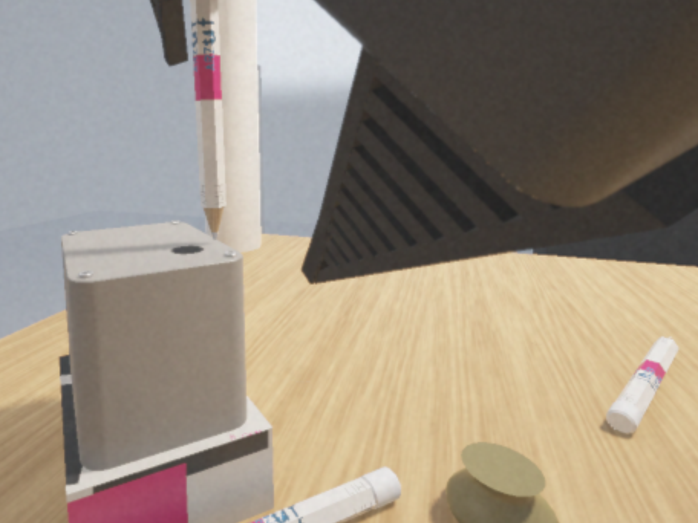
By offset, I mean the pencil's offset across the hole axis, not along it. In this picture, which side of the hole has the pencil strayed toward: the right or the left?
It has strayed toward the right.
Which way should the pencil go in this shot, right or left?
It should go left.
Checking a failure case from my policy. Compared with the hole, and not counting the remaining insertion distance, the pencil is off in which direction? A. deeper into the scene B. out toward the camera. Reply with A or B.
A
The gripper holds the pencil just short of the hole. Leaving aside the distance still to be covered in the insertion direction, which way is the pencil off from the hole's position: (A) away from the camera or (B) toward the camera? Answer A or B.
A
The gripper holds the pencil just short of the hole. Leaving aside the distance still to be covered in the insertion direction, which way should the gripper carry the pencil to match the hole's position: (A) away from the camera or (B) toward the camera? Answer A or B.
B
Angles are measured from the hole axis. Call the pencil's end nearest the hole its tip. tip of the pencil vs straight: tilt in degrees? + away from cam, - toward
+4°
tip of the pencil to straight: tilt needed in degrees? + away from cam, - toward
-4°
